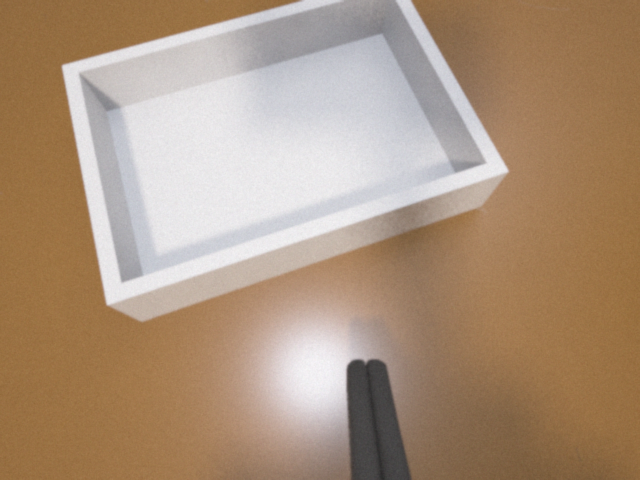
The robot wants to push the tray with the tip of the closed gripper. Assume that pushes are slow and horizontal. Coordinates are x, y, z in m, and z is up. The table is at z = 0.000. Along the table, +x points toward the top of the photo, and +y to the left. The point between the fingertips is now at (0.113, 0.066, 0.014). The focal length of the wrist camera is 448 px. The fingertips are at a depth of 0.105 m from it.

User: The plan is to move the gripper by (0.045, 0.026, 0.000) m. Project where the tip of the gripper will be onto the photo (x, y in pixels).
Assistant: (262, 198)

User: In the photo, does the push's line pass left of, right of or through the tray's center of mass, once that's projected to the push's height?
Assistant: Left of it

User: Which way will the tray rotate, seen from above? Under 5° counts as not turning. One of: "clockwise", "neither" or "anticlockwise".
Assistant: clockwise

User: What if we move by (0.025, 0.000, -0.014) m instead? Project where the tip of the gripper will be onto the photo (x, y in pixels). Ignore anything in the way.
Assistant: (357, 281)

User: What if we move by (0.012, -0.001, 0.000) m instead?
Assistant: (367, 321)

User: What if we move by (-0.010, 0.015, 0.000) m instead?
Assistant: (298, 417)
